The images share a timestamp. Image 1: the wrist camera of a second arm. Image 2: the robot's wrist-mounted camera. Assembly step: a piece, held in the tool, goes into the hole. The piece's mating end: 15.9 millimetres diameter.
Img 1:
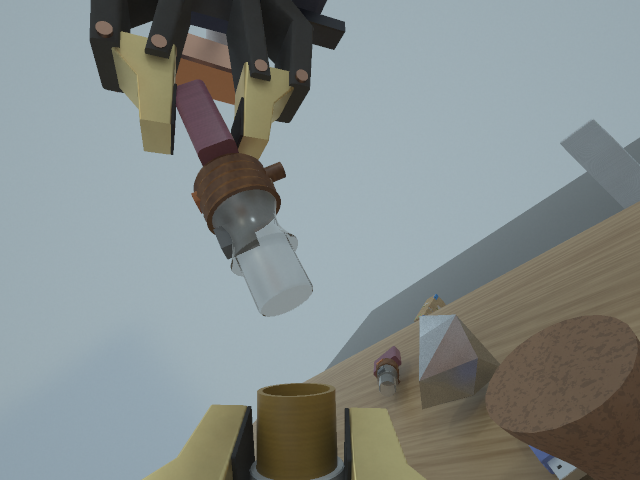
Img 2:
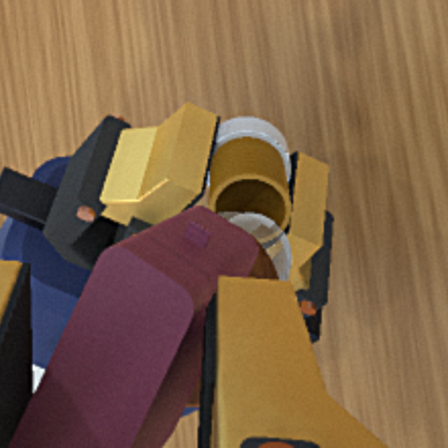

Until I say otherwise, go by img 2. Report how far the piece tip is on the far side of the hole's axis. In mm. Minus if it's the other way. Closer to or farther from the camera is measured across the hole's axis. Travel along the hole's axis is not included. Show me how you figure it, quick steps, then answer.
Img 2: leading end at (253, 253), hole at (250, 209)
Img 1: leading end at (287, 301), hole at (296, 389)
Let g be the gap along the axis, d the offset away from img 2's camera, and s the offset to the right in img 2
s ≈ -0.1 mm
In img 2 it looks 8.3 mm out along the axis: 0.58 g + 0.82 d = 8.3
In img 1 it looks 21.8 mm out along the axis: 0.99 g - 0.15 d + 0.07 s = 21.8
Solving: g = 21.3 mm, d = -4.9 mm
Final answer: -4.9

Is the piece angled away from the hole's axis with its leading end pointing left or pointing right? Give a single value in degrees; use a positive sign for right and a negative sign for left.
14

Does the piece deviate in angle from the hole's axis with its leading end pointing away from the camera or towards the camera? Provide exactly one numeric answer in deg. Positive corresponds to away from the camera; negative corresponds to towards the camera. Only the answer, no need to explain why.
28
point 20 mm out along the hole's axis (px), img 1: (295, 305)
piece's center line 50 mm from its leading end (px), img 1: (225, 172)
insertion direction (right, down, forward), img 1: [0.03, 0.98, -0.22]
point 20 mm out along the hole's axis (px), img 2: (254, 269)
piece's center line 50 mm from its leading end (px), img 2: (173, 326)
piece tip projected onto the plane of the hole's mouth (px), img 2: (248, 191)
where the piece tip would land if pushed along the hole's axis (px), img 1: (287, 386)
